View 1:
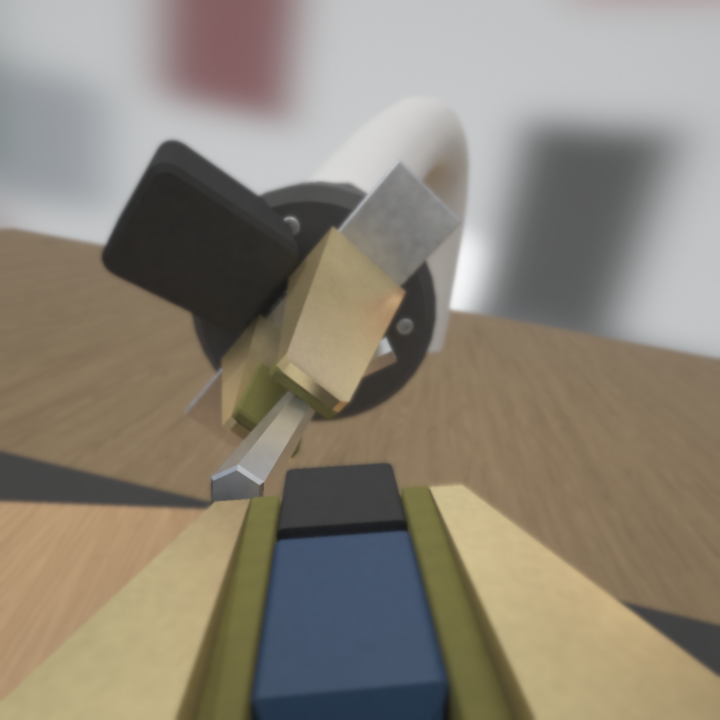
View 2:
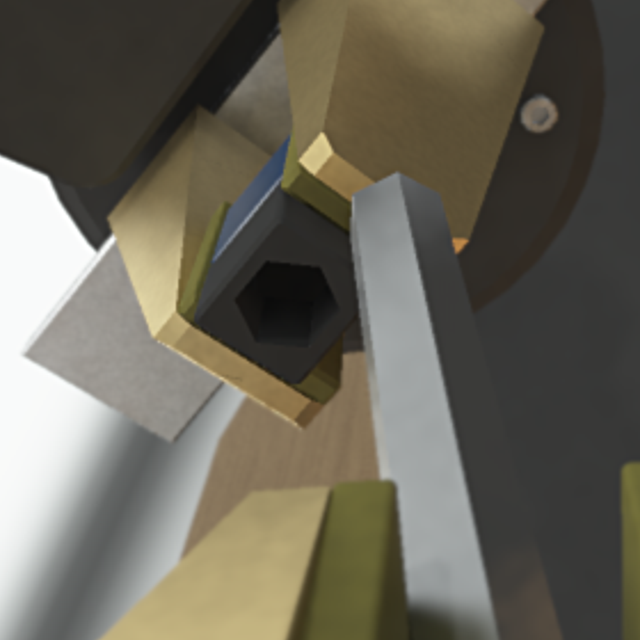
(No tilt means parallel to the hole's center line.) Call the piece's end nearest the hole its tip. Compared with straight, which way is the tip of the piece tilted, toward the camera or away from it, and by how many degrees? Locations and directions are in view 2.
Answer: Toward the camera, 11°
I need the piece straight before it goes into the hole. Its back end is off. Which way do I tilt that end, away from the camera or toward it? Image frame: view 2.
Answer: Toward the camera.
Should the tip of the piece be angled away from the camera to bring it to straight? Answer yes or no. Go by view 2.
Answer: yes
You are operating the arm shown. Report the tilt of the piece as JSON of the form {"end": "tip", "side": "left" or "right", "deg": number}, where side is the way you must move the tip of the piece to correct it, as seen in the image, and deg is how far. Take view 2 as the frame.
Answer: {"end": "tip", "side": "right", "deg": 4}
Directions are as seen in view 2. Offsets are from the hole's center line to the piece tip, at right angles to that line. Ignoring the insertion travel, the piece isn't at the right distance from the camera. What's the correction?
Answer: Move it farther from the camera.
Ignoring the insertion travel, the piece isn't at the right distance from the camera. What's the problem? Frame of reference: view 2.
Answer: It's too close to the camera.
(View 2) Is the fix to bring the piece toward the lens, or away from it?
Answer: Away from the lens, 9.0 mm.
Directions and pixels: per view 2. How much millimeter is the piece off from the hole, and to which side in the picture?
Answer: 7.3 mm to the right
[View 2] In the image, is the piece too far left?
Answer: No
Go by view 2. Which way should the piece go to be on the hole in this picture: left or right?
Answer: left
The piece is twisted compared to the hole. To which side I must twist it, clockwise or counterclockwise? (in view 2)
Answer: Counterclockwise
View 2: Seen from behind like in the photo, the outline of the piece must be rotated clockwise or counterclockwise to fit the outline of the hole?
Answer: counterclockwise
